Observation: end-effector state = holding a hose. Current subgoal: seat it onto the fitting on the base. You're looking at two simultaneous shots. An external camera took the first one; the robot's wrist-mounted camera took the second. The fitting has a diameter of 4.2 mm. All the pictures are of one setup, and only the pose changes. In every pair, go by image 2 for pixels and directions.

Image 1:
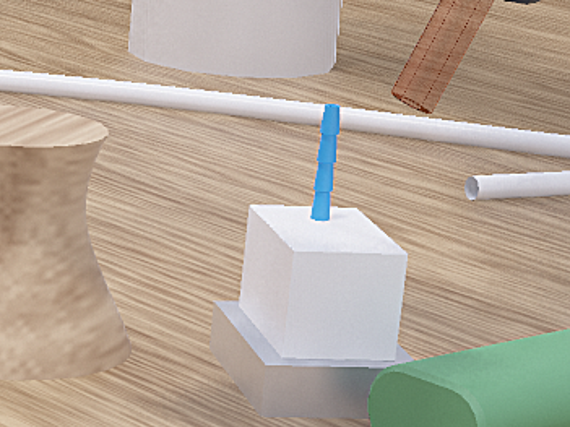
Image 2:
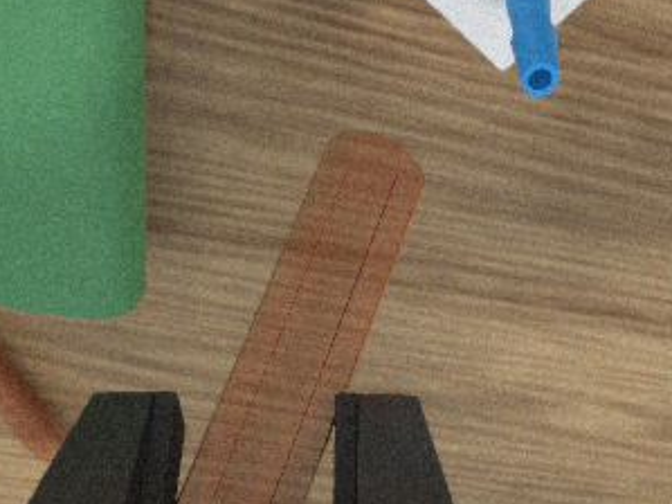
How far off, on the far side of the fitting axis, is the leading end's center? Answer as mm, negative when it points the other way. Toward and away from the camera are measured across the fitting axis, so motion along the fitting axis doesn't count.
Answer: 5.4
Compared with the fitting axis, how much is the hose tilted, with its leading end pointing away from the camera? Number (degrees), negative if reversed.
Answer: -9
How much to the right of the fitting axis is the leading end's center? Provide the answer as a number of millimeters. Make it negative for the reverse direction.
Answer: -15.4
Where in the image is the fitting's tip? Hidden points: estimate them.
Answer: (539, 79)
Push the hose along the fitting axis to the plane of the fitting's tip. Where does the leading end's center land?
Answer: (374, 152)
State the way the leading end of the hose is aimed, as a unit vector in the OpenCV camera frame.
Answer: [0.32, -0.90, 0.31]
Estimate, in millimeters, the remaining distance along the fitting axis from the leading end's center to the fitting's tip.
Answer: 2.1 mm

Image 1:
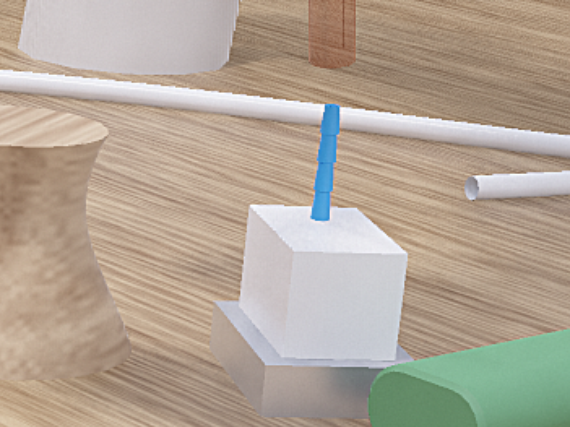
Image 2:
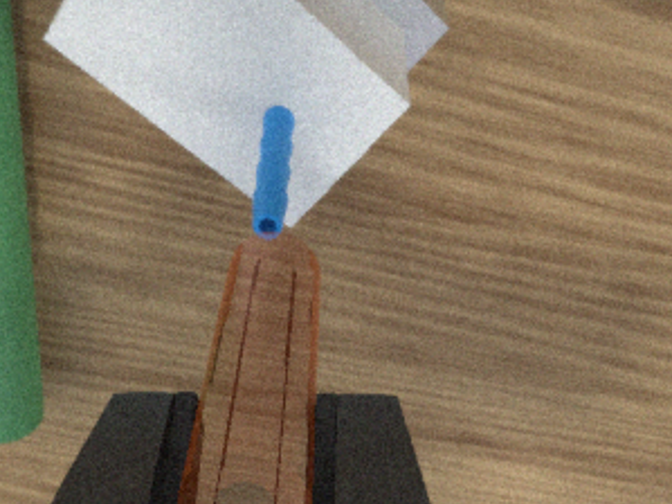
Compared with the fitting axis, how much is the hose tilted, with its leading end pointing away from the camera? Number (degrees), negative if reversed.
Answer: 10
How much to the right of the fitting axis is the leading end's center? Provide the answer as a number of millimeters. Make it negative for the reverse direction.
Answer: 1.3
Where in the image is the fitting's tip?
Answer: (267, 226)
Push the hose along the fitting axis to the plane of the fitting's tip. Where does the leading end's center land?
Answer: (279, 226)
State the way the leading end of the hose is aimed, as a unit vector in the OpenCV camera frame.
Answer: [-0.01, -0.62, 0.79]
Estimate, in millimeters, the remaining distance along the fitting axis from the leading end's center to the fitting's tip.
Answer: 9.1 mm

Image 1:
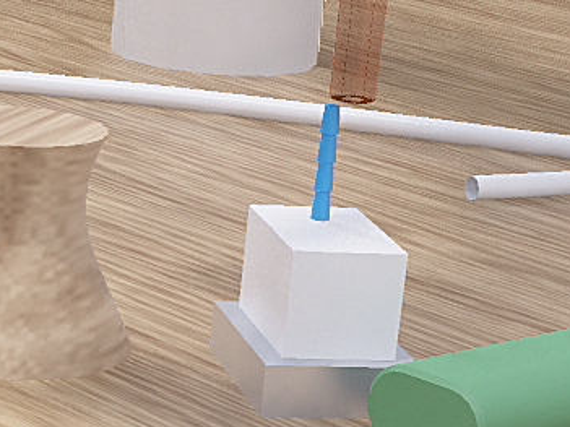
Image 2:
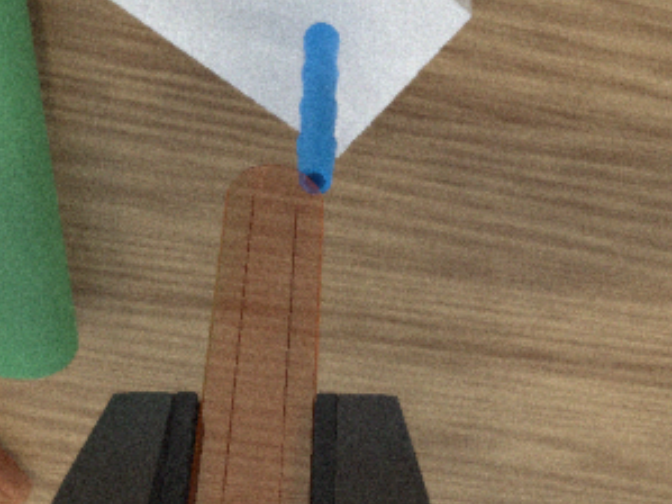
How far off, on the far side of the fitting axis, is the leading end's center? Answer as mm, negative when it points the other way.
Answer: 1.6
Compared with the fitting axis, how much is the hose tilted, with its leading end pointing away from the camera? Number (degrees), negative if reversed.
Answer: 0
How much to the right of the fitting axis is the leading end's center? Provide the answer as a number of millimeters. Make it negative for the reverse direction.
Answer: -3.8
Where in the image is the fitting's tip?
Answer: (315, 181)
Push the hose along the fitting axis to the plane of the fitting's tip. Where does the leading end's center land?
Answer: (276, 190)
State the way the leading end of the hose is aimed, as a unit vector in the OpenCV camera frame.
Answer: [0.01, -0.84, 0.55]
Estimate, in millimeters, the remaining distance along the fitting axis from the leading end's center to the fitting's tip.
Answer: 1.9 mm

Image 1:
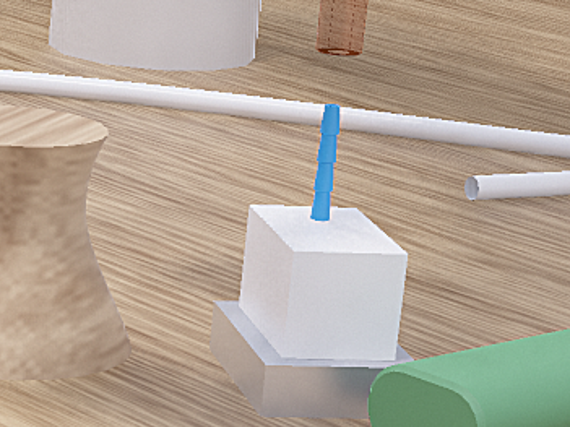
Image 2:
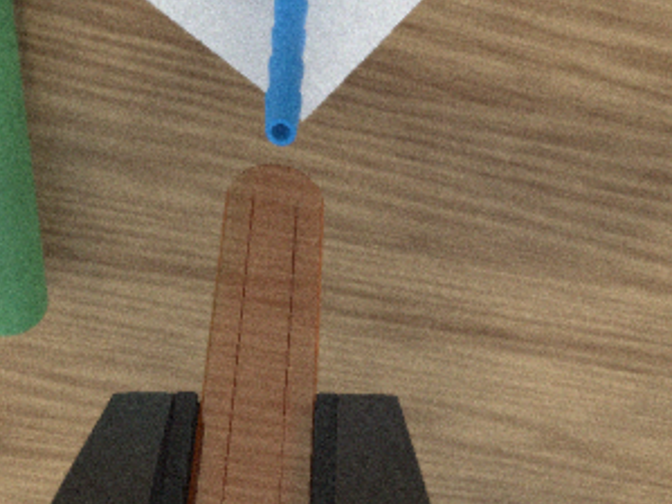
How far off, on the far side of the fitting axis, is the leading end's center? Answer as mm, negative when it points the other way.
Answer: 0.0
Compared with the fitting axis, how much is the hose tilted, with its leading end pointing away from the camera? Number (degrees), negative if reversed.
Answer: 0
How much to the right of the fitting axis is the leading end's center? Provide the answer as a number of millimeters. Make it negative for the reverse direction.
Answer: 0.0
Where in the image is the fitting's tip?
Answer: (280, 132)
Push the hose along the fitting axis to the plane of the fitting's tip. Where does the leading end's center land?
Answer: (280, 132)
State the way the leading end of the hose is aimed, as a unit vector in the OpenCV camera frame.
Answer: [0.01, -0.84, 0.55]
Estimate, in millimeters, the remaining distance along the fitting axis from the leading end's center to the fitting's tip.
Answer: 11.4 mm
